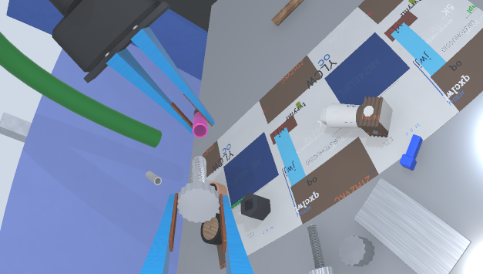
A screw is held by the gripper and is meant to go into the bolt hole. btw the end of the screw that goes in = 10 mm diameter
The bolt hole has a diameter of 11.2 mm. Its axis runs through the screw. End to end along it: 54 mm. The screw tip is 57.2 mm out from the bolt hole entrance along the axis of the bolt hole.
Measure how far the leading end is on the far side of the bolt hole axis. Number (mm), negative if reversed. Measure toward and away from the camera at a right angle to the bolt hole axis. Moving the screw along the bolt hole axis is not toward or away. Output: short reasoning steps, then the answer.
Leading end at [199, 161], bolt hole at [200, 130]
Gap along the axis ≈ 57.2 mm
Pushed straight in, it lands at [200, 131]
Its miss has a component of 0.5 px away from the camera
Scale that way ≈ 1.06 px/mm
Offset = 0.5 / 1.06 = 0.5 mm
So: +0.5
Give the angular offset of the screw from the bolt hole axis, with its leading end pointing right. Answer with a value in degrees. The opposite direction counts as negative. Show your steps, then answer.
Leading end at [199, 161]
50 mm back along its center line: [198, 202]
If it were straight, that would be at [198, 202]
The difference has a component of 0.2 px right
At about 1.76 px/mm, that's 0.2 / 1.76 = 0.1 mm
Its tail end leans asin(0.1 / 50) = 0° that way
So: 0
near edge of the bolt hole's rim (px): [200, 124]
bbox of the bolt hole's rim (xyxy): [193, 124, 206, 136]
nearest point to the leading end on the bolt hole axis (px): [199, 161]
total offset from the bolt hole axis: 0.5 mm
